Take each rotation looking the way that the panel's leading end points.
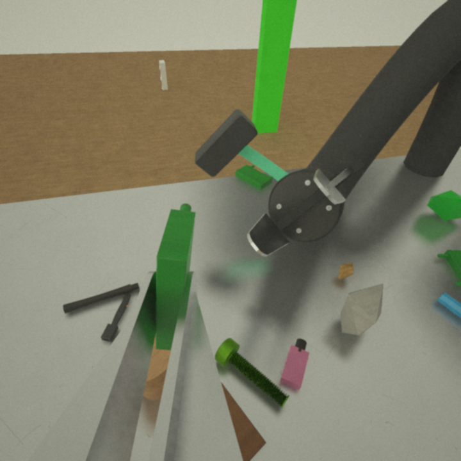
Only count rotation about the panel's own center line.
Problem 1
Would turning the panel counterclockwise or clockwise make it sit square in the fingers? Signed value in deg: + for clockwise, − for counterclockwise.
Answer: -9

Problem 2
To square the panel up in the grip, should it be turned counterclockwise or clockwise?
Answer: counterclockwise
